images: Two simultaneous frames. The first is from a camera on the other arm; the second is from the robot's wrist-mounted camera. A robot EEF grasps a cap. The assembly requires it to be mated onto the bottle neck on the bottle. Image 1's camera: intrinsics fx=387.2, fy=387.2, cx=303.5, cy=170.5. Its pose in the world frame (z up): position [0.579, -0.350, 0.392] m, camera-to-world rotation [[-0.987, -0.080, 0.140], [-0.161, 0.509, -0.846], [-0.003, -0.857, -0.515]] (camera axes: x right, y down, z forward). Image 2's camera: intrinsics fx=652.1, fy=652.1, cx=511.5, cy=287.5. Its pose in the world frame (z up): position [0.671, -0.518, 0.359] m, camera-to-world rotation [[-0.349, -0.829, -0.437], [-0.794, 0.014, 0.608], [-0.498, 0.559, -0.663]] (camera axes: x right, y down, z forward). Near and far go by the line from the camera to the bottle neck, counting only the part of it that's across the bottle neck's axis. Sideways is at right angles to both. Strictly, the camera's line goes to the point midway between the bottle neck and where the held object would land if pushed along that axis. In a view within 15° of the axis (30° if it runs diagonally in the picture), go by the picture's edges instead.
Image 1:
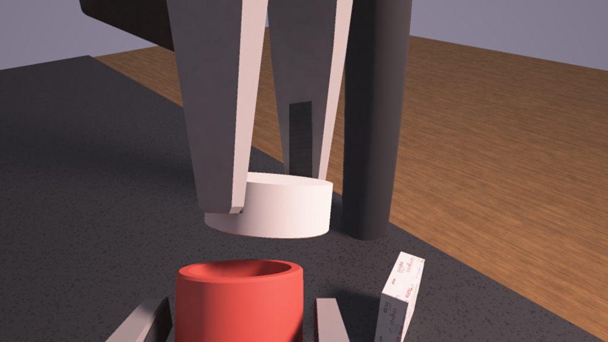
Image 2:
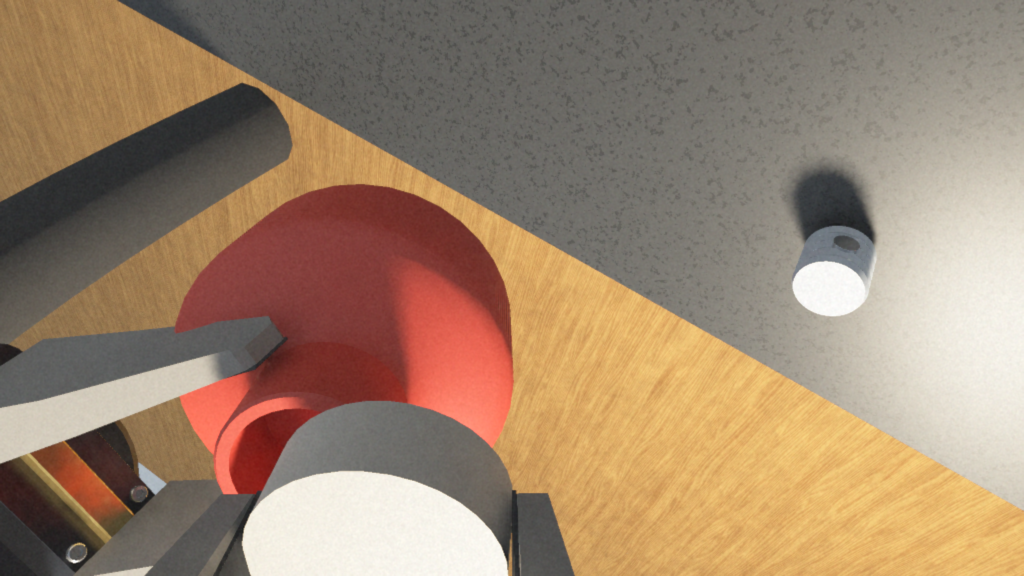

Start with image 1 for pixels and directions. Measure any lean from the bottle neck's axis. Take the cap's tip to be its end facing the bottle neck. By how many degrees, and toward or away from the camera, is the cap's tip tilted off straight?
9 degrees, away from the camera.

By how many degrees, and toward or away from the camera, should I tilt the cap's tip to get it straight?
9 degrees, toward the camera.

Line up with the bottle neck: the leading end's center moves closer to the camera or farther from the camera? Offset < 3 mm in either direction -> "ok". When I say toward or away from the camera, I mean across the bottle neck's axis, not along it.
Closer

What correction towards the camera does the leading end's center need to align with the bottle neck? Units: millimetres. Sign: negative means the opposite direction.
+16.9

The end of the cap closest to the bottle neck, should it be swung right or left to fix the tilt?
It should be swung right.

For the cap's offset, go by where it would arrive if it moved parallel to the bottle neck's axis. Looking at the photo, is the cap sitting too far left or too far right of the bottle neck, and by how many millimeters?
Too far right, 7.2 mm

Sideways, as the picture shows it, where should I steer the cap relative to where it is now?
Further left

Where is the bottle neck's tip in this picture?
[241, 267]

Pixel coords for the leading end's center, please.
[267, 224]

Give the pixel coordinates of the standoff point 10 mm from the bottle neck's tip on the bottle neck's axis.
[241, 228]

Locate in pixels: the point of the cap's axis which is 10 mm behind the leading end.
[270, 191]

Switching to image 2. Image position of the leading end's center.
[396, 491]

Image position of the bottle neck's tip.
[304, 472]

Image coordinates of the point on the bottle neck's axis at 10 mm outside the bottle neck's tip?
[287, 511]

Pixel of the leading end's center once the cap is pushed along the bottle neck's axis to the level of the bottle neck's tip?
[405, 452]

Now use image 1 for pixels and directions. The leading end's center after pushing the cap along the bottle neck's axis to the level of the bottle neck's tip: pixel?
[267, 258]

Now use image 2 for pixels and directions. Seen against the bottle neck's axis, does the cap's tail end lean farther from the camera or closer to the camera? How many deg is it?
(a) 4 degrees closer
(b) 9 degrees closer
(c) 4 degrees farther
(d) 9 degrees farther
d

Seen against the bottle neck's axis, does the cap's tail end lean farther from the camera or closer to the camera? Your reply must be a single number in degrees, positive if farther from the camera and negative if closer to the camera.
+9
